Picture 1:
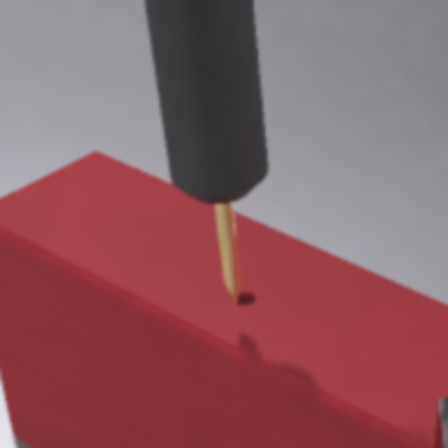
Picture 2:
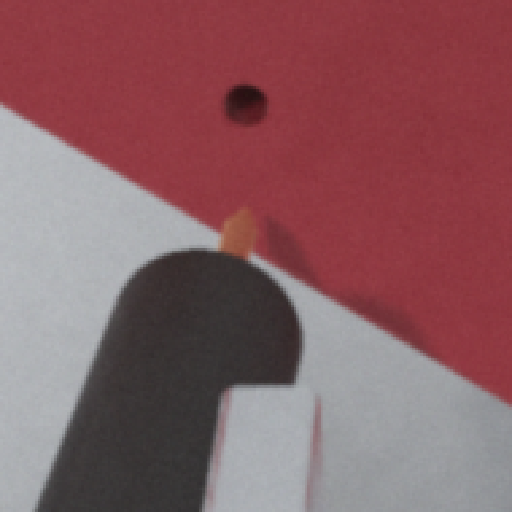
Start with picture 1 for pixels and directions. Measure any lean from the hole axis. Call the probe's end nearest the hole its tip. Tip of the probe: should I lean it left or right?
Left.

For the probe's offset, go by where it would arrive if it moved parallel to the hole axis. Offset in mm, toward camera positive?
5.3 mm

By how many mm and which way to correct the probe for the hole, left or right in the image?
1.1 mm right

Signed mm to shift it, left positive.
-1.1 mm

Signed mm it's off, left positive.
1.1 mm
